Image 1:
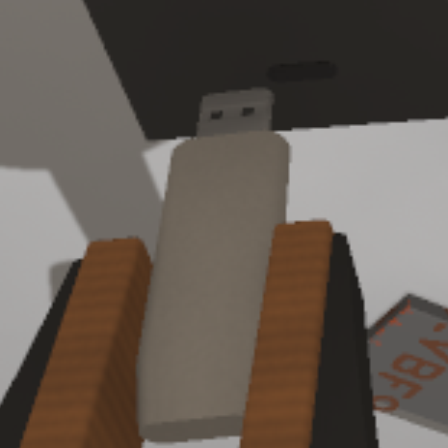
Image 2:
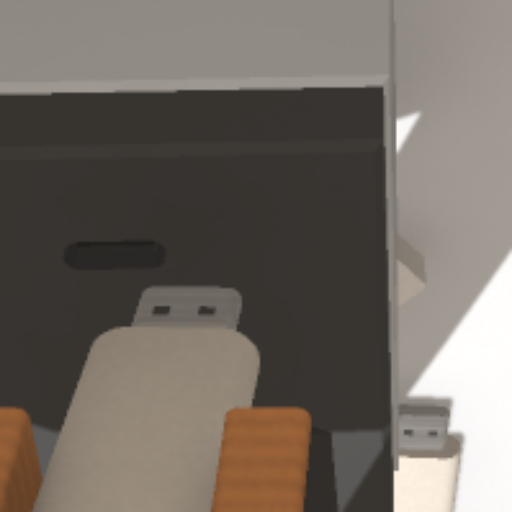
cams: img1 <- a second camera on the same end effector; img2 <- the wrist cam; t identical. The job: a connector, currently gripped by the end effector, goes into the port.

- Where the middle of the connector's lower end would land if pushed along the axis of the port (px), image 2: (197, 264)
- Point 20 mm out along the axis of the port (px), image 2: (71, 437)
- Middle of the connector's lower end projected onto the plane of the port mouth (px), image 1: (243, 69)
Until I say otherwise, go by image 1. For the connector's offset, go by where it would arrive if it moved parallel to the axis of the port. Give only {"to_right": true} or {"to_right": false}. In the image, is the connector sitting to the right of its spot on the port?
{"to_right": false}
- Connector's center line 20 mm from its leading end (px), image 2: (142, 474)
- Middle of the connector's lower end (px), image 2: (192, 297)
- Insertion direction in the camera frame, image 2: [-0.03, -0.46, 0.89]
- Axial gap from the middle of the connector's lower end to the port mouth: 4 mm
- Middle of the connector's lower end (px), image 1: (237, 96)
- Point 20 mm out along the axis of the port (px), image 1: (278, 215)
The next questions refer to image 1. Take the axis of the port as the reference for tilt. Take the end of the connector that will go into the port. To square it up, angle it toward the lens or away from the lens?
Away from the lens
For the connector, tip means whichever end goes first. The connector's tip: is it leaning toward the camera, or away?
toward
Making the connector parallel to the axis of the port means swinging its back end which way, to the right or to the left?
Left
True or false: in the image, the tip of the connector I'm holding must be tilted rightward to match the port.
True
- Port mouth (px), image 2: (114, 255)
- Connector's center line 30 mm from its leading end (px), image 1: (207, 354)
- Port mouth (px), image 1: (302, 71)
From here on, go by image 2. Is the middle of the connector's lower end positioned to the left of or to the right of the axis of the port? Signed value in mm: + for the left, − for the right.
-7
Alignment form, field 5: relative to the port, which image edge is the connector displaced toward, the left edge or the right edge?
Right edge
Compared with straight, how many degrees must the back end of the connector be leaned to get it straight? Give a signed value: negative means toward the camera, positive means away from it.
+4°
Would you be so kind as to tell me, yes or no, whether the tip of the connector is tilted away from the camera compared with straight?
Yes
